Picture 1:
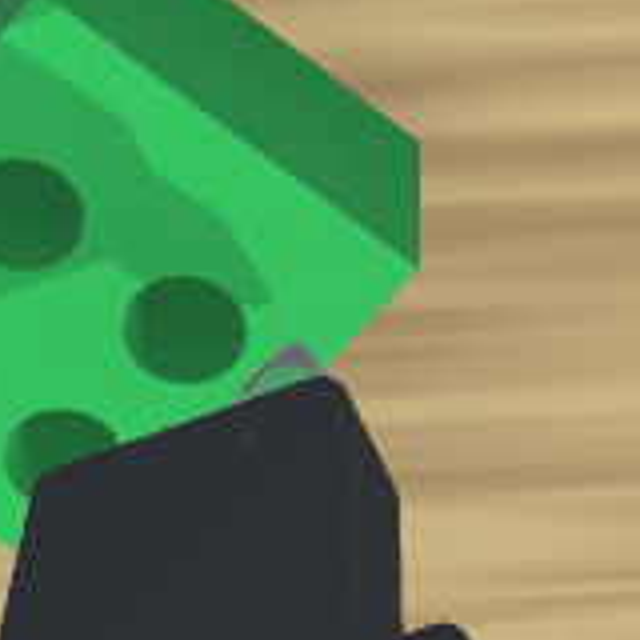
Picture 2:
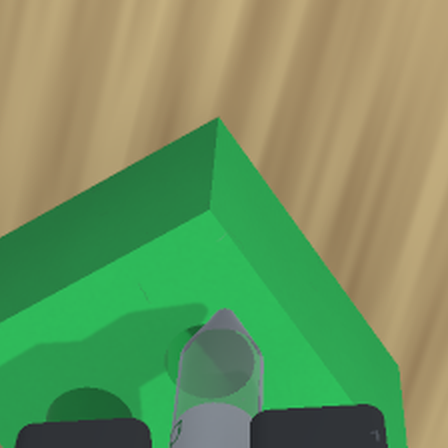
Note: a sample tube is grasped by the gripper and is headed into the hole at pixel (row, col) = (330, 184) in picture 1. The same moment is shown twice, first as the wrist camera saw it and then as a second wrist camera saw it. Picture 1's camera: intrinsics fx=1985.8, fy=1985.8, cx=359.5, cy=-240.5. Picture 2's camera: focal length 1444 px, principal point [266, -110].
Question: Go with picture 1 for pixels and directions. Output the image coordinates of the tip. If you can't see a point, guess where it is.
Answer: [296, 353]

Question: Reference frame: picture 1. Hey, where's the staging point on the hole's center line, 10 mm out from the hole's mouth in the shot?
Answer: [170, 401]

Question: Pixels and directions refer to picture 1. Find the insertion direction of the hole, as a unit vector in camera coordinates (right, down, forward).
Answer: [0.03, -0.31, 0.95]

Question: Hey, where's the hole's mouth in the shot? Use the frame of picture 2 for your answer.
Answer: [209, 361]

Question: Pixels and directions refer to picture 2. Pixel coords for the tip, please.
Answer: [225, 316]

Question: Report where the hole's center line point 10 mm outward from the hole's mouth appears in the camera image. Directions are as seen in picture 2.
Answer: [205, 417]

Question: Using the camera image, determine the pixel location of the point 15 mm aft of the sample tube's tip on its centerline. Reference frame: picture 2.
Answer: [218, 403]

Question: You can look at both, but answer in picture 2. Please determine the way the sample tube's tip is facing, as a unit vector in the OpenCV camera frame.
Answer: [0.02, -0.34, 0.94]

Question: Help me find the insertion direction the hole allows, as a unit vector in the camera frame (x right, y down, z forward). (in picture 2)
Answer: [0.02, -0.34, 0.94]

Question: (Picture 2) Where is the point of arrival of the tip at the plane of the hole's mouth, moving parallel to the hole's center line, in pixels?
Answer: [226, 293]

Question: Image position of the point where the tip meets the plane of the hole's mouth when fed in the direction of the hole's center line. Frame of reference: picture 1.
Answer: [299, 322]

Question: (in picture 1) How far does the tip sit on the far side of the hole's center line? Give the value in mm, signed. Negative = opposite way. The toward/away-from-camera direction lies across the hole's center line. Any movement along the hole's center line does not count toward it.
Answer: -2.6
